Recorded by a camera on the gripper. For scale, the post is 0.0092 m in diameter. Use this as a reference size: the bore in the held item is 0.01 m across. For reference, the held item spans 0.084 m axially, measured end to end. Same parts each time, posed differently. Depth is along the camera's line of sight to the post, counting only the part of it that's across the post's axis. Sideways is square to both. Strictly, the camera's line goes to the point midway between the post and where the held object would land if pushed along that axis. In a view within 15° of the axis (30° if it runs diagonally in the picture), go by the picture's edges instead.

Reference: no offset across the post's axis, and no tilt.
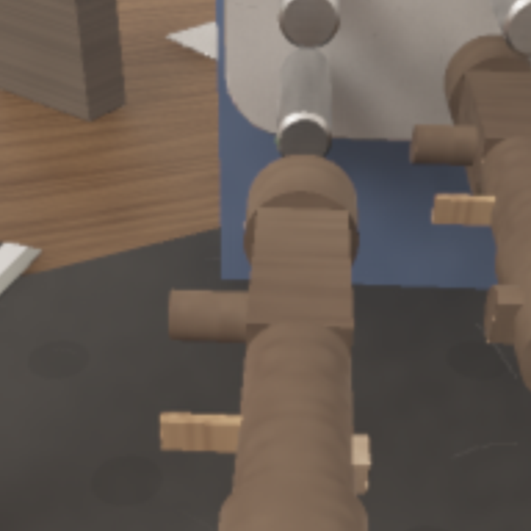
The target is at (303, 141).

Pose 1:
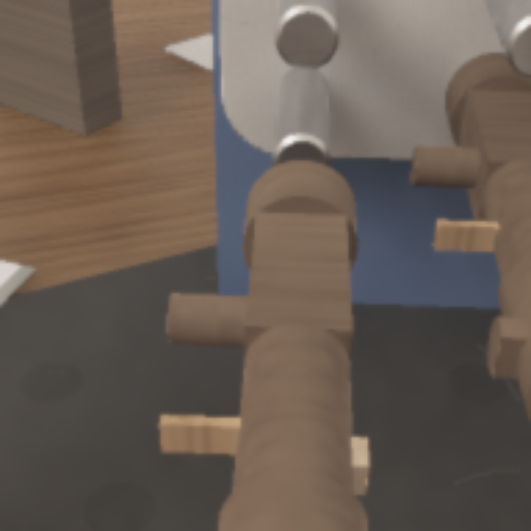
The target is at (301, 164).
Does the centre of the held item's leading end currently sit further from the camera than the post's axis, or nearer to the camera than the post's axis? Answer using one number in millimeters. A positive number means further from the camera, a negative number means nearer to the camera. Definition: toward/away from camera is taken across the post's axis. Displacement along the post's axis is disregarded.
+0.2
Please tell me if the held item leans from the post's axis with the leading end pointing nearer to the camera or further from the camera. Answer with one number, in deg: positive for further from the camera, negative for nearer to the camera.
0
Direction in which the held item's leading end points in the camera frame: [0.03, -0.66, 0.75]

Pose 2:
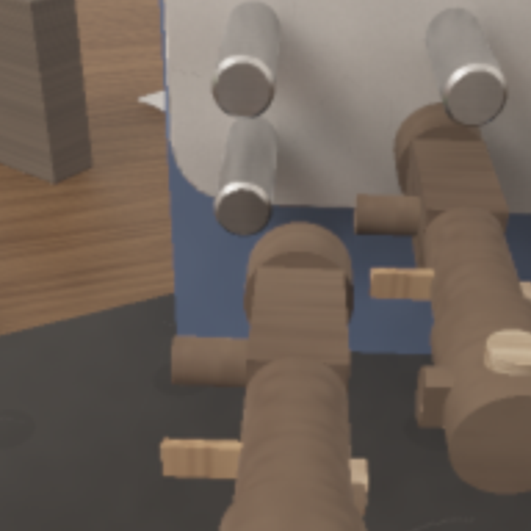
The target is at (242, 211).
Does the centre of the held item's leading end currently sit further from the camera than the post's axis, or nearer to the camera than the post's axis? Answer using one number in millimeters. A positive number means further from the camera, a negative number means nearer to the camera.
+4.5
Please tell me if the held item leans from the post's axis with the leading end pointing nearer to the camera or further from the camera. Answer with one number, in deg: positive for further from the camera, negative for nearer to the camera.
+5
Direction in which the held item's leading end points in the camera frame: [0.03, -0.56, 0.83]

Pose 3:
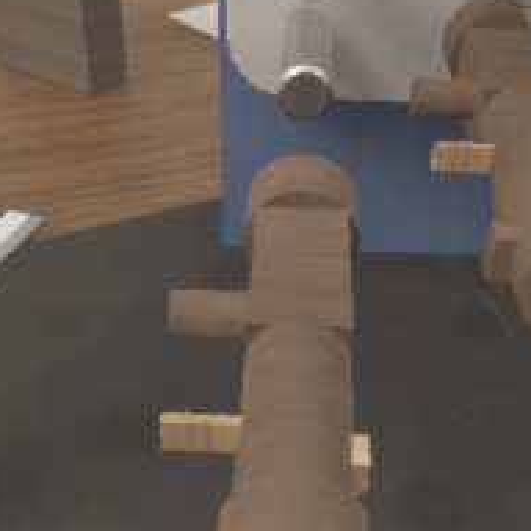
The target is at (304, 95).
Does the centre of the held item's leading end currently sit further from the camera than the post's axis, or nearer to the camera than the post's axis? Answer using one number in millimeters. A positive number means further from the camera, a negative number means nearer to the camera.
+4.8
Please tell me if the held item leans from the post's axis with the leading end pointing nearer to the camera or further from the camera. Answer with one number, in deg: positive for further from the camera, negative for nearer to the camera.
0
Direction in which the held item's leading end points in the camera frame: [0.04, -0.67, 0.74]

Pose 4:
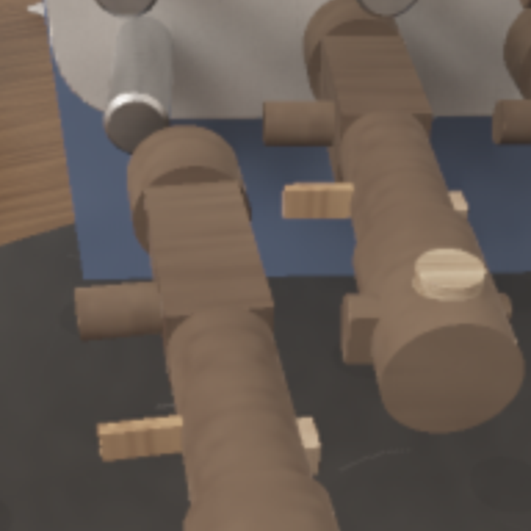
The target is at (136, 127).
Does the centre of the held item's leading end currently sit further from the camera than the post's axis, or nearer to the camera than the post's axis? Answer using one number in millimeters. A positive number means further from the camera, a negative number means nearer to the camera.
+4.8
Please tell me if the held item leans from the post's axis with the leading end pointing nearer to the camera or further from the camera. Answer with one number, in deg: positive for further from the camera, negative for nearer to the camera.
-1
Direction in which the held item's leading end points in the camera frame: [-0.18, -0.71, 0.68]

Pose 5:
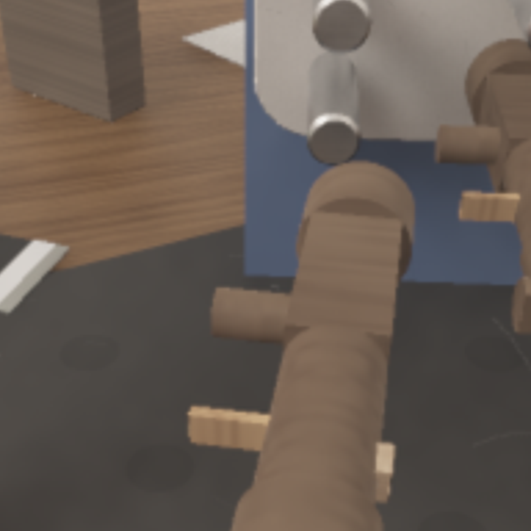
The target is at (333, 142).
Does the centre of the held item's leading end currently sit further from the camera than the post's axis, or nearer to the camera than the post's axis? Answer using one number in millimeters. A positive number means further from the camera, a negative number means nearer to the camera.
-1.9
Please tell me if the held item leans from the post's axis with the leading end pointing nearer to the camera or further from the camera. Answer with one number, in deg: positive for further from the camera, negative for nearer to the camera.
+1
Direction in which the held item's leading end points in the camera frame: [0.15, -0.66, 0.74]

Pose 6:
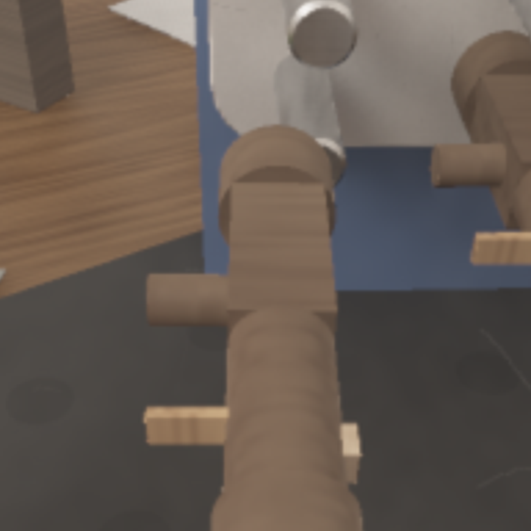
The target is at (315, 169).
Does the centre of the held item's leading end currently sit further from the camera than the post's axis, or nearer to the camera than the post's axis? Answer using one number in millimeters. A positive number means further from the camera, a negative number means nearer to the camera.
-1.7
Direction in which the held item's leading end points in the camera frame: [-0.02, -0.72, 0.70]

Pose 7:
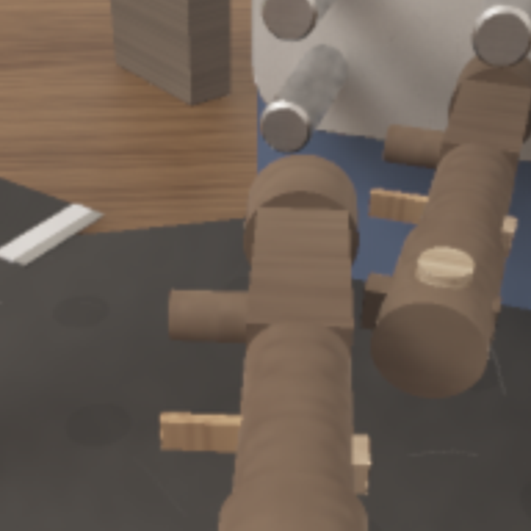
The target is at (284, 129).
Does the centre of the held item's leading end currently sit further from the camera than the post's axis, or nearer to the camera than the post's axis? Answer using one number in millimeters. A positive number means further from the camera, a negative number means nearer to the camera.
-6.7
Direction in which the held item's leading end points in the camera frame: [0.04, -0.67, 0.74]
